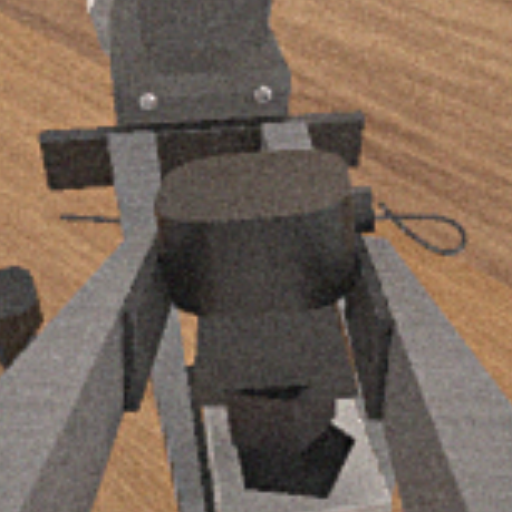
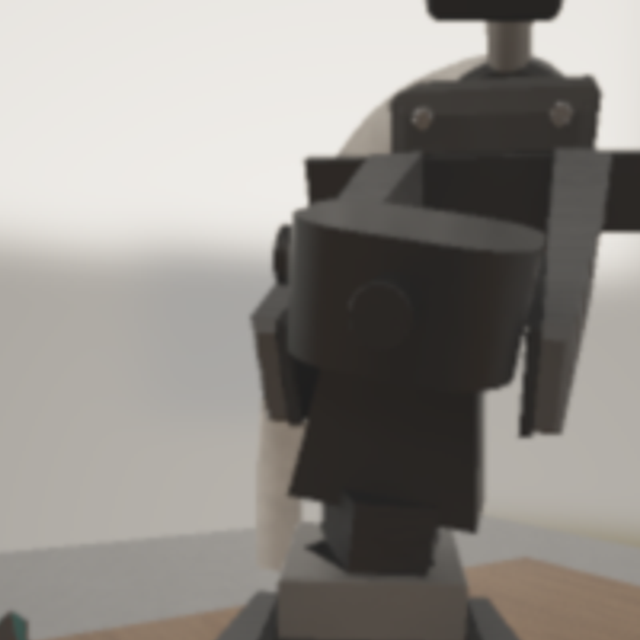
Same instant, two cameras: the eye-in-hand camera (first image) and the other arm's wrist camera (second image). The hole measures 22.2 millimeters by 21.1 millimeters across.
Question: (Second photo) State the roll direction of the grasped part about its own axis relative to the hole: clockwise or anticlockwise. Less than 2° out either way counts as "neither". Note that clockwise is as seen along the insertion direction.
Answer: clockwise
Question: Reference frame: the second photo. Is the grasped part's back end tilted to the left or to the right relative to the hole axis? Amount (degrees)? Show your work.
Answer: Tip at (382, 547)
30 mm back along its center line: (407, 354)
If it were straight, that would be at (389, 344)
The difference has a component of 17.5 px to the right
At about 7.39 px/mm, that's 17.5 / 7.39 = 2.4 mm
Its back end leans asin(2.4 / 30) = 5° that way, so its tip points to the left
So: right, 5°
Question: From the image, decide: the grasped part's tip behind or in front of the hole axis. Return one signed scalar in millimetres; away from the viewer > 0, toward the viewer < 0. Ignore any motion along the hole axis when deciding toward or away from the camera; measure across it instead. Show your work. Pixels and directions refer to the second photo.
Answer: The second photo: tip at (382, 547), hole at (374, 549)
The first photo: tip at (280, 422), hole at (291, 448)
Let g be the gap along the axis, d the offset away from the second photo's camera, and s the offset to the right in the second photo
s ≈ 1.3 mm
In the second photo it looks 0.3 mm out along the axis: 0.94 g + 0.35 d = 0.3
In the first photo it looks 4.4 mm out along the axis: 0.64 g - 0.75 d - 0.19 s = 4.4
Solving: g = 2.0 mm, d = -4.5 mm
So: -4.5
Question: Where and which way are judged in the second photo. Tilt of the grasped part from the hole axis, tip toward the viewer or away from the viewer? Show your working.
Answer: If it were straight, the grasped part would be seen about 70° from end-on
It's seen about 59° from end-on
Its back end leans 70 - 59 = 11° toward the viewer, so its tip points away from the viewer
So: away
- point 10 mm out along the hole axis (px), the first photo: (294, 409)
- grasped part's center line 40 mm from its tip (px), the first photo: (257, 216)
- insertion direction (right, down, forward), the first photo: [-0.02, 0.82, 0.57]
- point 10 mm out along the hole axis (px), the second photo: (376, 489)
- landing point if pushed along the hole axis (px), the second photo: (381, 559)
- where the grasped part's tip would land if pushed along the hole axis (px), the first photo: (279, 429)
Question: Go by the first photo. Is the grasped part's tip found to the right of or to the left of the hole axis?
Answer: left
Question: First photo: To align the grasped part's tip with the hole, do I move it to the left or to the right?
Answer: right
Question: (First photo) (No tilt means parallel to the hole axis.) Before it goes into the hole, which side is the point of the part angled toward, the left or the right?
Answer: It's angled toward the right.
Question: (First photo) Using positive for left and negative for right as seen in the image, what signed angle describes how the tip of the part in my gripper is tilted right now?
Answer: -7°
